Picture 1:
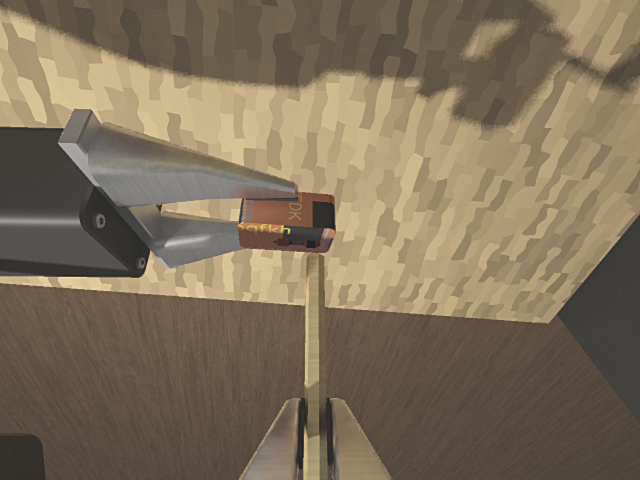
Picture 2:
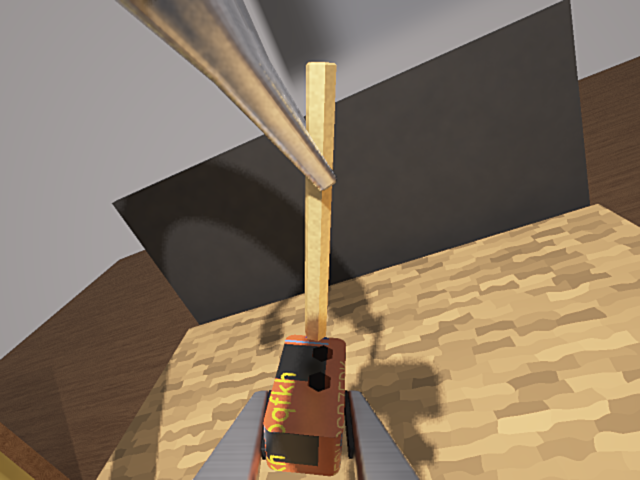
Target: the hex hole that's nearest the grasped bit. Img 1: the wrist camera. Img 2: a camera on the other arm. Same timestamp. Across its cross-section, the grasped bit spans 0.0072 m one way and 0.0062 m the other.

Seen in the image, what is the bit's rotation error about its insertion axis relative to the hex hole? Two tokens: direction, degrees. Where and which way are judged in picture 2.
anticlockwise 19
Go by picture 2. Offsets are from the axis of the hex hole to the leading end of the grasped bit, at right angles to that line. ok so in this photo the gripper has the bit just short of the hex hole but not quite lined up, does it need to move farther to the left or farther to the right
farther to the right
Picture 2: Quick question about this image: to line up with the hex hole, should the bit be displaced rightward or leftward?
It should be displaced rightward.
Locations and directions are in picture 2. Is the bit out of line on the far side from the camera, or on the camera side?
On the far side from the camera, 1.3 mm.
